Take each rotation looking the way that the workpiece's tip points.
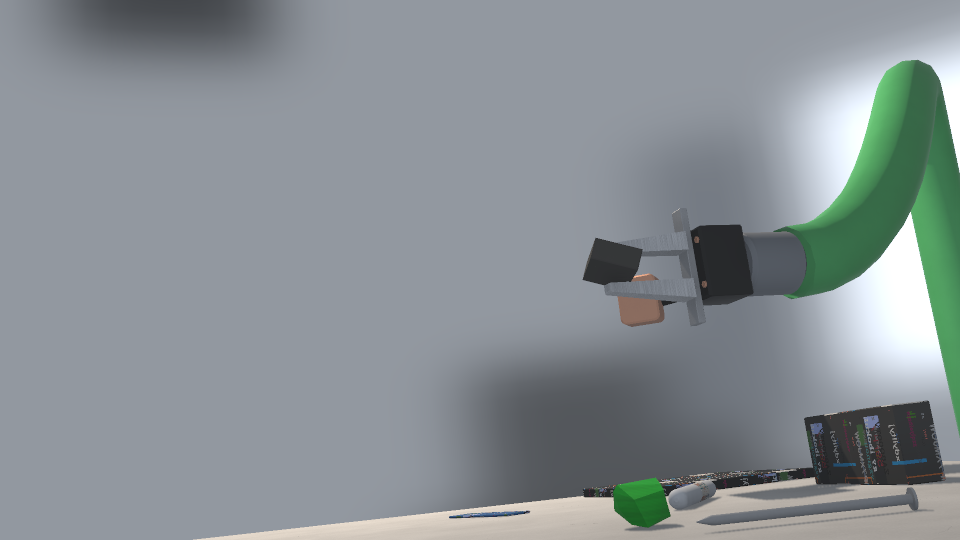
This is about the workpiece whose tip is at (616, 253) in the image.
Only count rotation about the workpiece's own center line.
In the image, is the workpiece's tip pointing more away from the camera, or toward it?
toward
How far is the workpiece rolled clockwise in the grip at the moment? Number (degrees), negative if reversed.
-21
